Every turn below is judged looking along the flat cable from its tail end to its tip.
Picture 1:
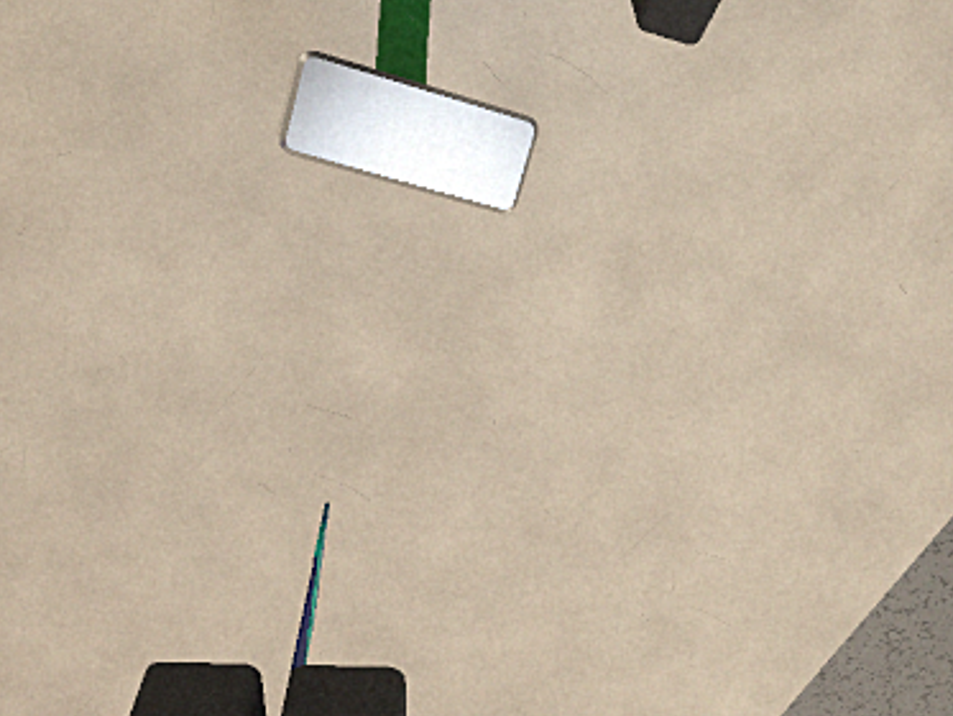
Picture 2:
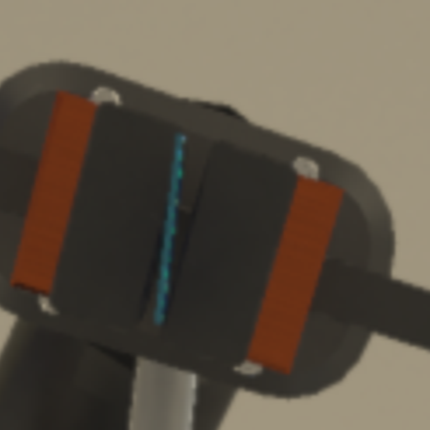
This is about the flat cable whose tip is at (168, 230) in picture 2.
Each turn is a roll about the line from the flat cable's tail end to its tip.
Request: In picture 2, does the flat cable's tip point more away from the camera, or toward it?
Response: toward

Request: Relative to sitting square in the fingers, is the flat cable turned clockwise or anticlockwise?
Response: clockwise

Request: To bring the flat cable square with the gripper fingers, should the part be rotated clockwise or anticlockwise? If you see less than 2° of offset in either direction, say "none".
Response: anticlockwise
